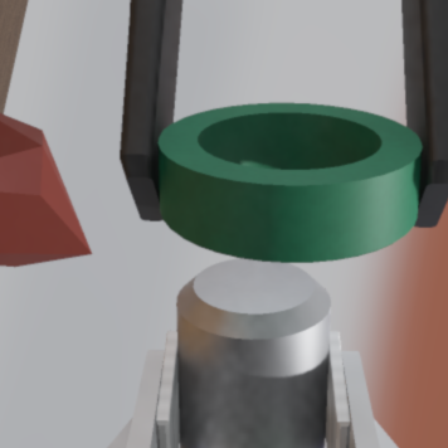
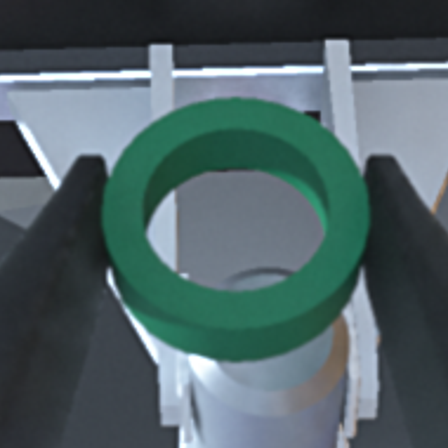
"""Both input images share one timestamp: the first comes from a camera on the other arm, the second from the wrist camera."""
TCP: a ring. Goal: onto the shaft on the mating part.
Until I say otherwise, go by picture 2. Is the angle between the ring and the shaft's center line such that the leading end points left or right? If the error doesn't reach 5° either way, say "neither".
neither
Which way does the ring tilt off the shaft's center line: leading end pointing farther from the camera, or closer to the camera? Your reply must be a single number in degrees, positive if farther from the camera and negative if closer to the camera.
0
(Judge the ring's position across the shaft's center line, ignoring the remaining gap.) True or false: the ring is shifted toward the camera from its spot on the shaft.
False
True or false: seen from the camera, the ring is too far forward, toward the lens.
False
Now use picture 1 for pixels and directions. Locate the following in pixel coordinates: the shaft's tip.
(253, 284)
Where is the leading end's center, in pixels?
(287, 208)
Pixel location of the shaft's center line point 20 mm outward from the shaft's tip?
(255, 119)
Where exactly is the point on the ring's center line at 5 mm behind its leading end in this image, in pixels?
(288, 164)
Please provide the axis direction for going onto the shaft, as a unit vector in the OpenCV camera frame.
[0.00, 0.94, 0.34]
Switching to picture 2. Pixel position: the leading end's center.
(235, 244)
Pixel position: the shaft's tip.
(269, 331)
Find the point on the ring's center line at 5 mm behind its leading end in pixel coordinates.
(235, 221)
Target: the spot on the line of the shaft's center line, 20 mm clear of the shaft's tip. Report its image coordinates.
(273, 241)
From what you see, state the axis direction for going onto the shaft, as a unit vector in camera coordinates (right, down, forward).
[0.00, 0.61, 0.79]
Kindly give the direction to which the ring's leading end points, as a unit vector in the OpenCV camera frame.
[0.00, 0.61, 0.79]
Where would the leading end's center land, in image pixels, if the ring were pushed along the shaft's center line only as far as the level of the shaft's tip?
(235, 295)
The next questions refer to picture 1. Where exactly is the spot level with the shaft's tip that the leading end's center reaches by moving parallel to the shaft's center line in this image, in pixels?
(285, 303)
